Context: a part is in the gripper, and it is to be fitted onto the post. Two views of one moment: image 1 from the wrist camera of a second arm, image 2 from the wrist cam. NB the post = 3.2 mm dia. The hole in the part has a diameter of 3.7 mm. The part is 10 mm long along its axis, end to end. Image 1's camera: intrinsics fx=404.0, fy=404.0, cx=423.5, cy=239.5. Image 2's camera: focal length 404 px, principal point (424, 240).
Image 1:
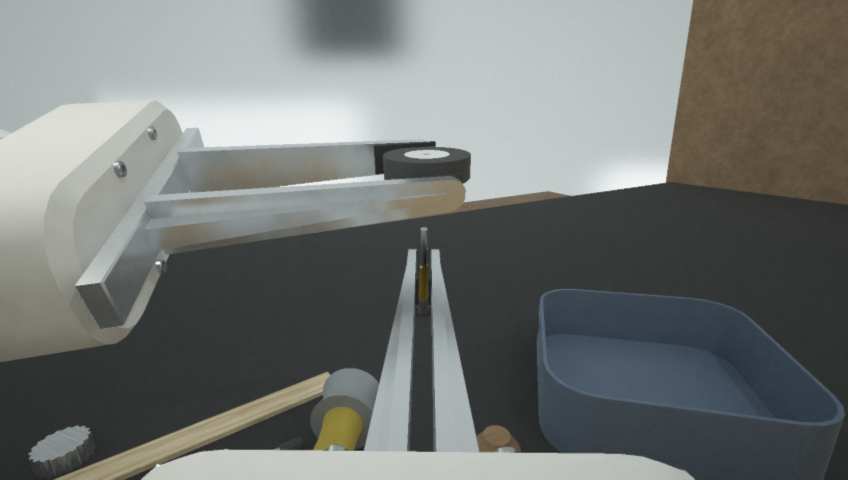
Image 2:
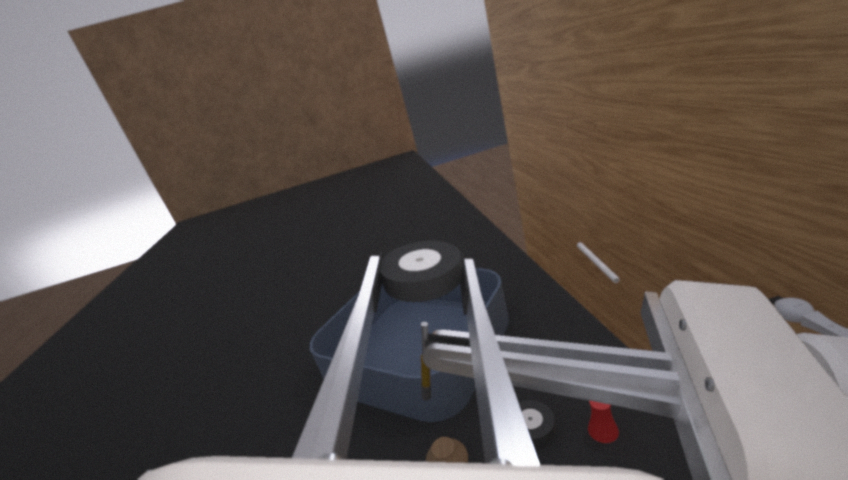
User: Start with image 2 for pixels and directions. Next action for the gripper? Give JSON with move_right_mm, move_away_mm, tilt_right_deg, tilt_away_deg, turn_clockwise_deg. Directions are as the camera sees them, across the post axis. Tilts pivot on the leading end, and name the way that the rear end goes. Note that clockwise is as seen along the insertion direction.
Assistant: {"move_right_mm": -0.1, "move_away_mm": -1.1, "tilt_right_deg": 8, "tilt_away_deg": -1, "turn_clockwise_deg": 0}
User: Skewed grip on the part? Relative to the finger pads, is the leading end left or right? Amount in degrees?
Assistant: Right, 10.8 degrees
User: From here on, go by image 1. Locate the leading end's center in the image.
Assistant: (427, 178)
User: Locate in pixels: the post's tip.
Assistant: (424, 228)
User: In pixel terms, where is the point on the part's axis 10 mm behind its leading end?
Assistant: (426, 154)
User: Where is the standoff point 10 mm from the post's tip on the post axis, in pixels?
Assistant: (424, 208)
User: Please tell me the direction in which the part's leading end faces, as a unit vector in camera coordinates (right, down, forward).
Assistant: [0.01, 0.92, 0.38]
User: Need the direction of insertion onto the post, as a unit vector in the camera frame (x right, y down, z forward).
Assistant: [-0.01, 0.86, 0.50]
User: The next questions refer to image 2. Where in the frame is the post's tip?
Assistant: (424, 324)
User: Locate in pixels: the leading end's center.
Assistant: (423, 279)
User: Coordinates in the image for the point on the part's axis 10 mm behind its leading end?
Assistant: (419, 260)
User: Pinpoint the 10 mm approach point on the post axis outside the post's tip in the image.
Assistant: (423, 306)
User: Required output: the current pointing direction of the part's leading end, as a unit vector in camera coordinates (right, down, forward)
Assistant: [0.16, 0.89, 0.43]
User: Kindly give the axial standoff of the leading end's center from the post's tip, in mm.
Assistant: 24 mm
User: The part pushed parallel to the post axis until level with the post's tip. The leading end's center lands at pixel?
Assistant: (424, 322)
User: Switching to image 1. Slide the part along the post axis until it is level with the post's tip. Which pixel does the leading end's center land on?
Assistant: (426, 228)
